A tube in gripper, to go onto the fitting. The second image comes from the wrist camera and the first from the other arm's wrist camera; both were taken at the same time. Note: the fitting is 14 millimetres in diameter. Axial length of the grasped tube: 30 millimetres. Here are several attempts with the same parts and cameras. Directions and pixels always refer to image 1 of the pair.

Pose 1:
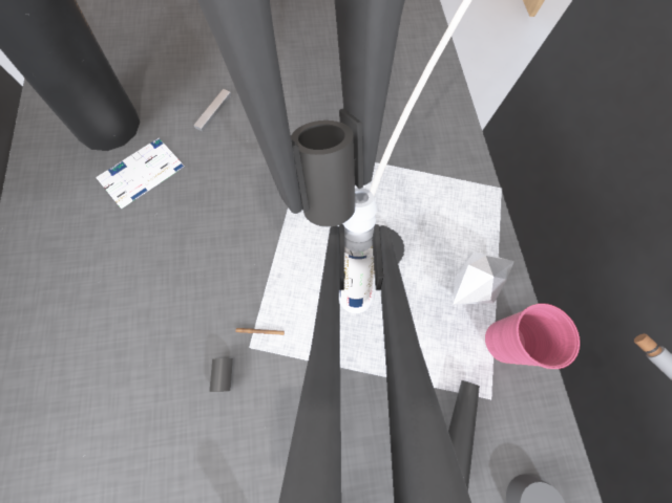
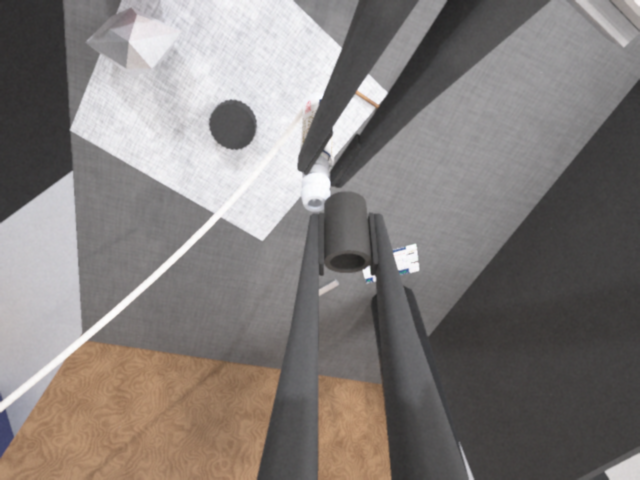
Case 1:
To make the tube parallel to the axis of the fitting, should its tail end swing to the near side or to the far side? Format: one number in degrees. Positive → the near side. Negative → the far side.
+4
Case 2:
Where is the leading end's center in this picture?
[329, 208]
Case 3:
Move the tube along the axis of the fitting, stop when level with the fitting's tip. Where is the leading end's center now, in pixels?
[329, 211]
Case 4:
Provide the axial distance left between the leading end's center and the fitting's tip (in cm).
0.15 cm

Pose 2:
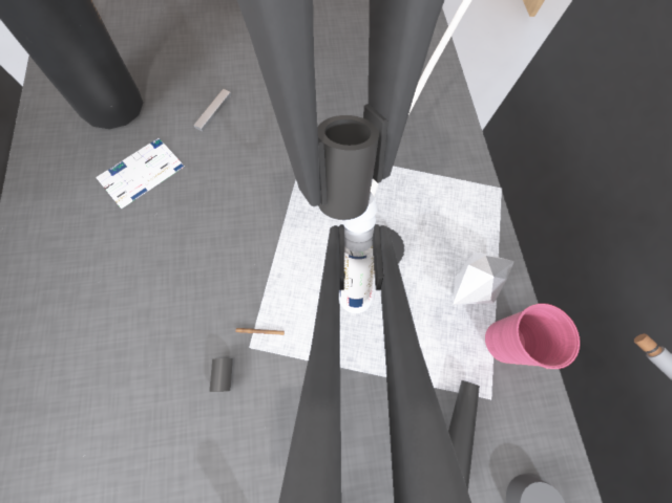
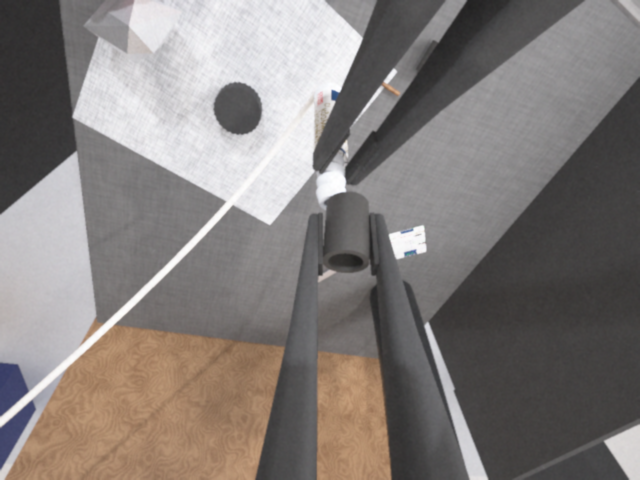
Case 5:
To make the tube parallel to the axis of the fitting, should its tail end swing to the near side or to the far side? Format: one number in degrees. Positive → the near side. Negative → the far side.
+2
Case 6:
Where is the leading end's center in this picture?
[343, 202]
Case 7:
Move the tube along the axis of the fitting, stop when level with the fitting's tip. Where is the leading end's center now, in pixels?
[343, 204]
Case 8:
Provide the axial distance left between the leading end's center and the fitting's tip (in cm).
0.10 cm

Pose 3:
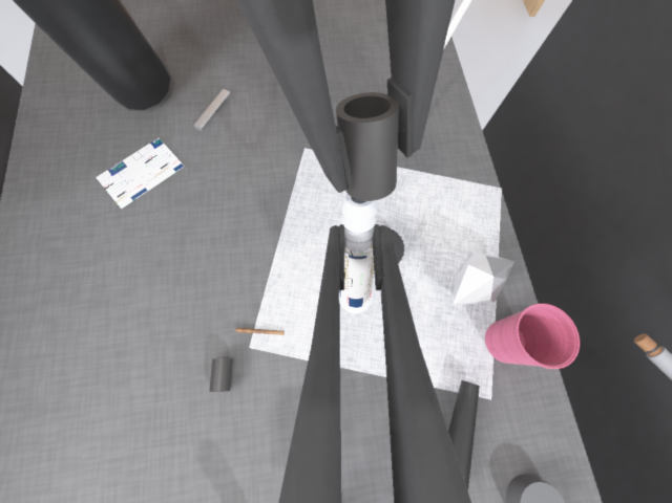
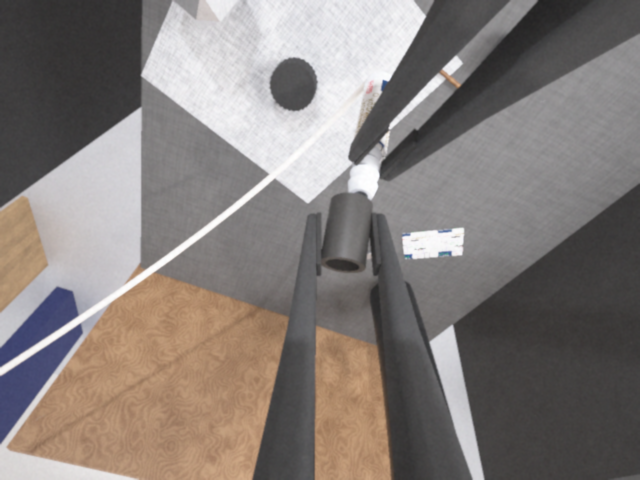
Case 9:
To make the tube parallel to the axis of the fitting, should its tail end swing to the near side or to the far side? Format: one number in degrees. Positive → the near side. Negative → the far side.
+4
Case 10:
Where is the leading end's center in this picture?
[370, 184]
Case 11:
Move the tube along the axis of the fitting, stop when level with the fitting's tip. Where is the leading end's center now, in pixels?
[369, 196]
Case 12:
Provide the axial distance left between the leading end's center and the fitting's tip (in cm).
0.62 cm
